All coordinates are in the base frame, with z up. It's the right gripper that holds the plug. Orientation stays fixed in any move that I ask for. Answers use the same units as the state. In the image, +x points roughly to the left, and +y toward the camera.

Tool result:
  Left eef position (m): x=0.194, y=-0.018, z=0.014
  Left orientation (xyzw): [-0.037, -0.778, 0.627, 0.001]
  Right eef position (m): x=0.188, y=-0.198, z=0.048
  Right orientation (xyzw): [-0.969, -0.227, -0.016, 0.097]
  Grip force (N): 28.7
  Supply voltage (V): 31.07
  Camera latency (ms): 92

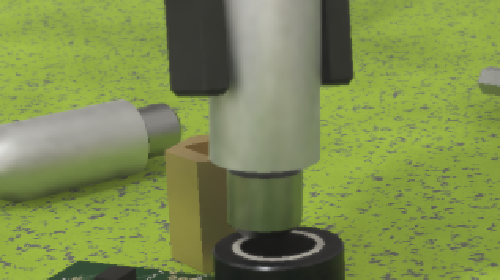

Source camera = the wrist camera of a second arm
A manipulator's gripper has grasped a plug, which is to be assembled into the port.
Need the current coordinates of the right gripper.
x=0.188, y=-0.198, z=0.048
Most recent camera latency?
92 ms
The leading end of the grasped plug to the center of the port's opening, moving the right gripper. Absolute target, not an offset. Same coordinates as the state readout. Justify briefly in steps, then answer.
Now at x=0.188, y=-0.198, z=0.048
Move by x=-0.002, y=0.001, z=-0.003
x: 0.188 - 0.002 = 0.186
y: -0.198 + 0.001 = -0.197
z: 0.048 - 0.003 = 0.045
=> x=0.186, y=-0.197, z=0.045
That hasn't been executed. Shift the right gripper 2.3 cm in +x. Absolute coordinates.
x=0.211, y=-0.198, z=0.048
